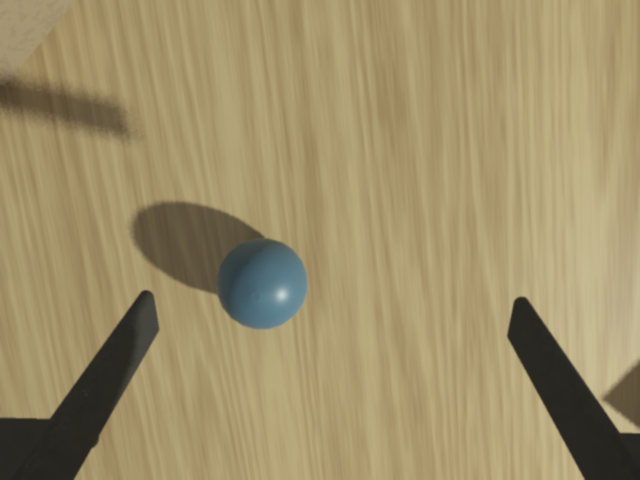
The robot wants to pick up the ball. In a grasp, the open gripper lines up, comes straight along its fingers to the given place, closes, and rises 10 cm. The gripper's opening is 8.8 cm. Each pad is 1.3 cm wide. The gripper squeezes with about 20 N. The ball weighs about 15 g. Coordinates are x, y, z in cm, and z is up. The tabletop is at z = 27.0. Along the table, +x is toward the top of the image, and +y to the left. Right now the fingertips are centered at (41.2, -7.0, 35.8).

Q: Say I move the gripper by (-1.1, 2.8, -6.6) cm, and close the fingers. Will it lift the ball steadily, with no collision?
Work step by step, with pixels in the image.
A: Open fingertips: (148, 285) and (372, 289)
Their height above the table: 2.2 cm
Way in: clear.
The fingers overlap it by 1.4 cm from their tips.
Width at the pads: 3.4 cm
Once gripped, the pads press on it about 10° from head-on.
Weight: about 15 g
Center of mass: (262, 283)
The pads can hold that.
Answer: Yes

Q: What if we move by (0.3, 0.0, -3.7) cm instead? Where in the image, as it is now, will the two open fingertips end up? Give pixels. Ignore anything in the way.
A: (197, 266) and (468, 271)
